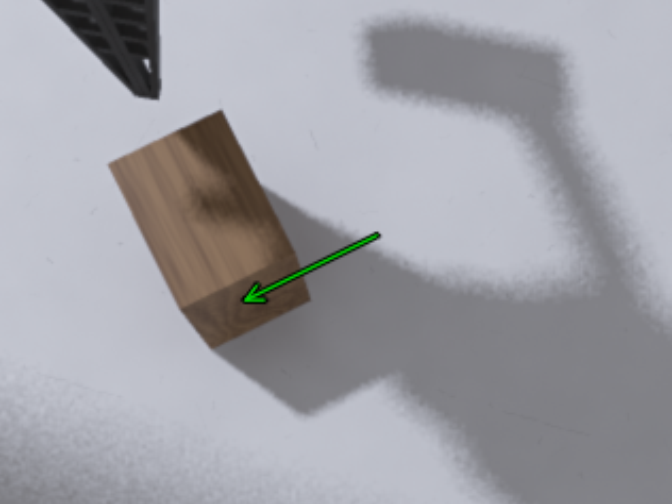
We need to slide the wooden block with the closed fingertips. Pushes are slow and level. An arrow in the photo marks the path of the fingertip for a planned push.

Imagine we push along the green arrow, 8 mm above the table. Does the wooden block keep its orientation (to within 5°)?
No.

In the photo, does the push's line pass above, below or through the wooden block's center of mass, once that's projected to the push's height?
Below it

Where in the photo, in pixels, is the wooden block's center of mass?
[215, 236]

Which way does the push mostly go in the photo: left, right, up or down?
left

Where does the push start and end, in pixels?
From [377, 235] to [245, 300]
